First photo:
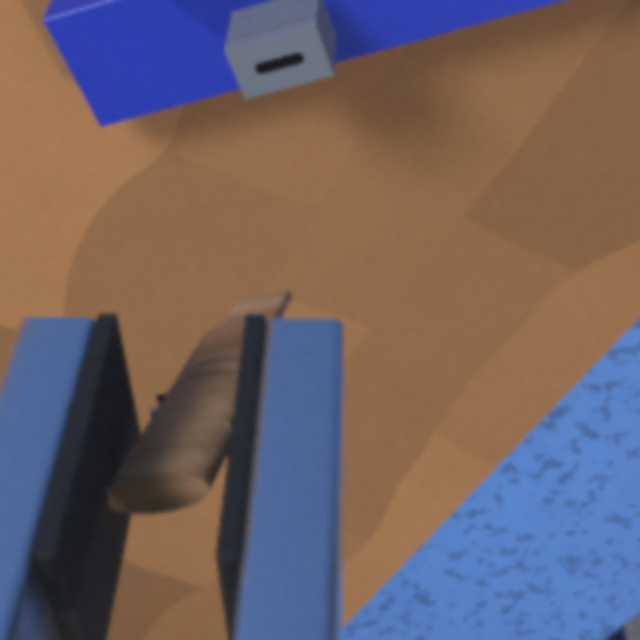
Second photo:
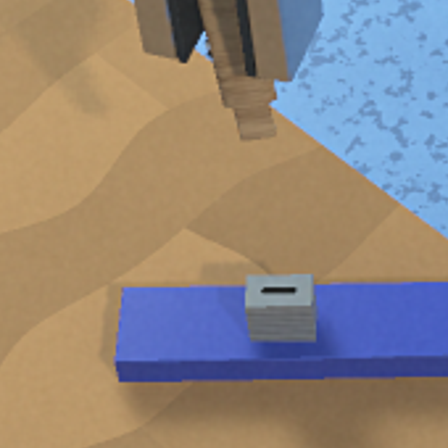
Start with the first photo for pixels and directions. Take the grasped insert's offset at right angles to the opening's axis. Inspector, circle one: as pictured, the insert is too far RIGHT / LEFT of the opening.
Right
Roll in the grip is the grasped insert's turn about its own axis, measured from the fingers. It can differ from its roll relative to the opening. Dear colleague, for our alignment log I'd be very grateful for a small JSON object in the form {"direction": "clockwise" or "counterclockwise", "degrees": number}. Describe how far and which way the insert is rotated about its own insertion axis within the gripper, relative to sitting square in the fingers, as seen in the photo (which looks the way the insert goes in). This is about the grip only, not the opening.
{"direction": "counterclockwise", "degrees": 19}
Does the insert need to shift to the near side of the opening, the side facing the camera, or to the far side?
near
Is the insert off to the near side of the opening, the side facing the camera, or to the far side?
far
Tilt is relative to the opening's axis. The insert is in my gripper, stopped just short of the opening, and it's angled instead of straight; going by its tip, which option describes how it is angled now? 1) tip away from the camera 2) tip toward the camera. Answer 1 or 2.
1
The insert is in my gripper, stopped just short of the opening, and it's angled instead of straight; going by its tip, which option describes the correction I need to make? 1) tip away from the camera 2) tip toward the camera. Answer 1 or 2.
2
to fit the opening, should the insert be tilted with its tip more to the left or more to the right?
left
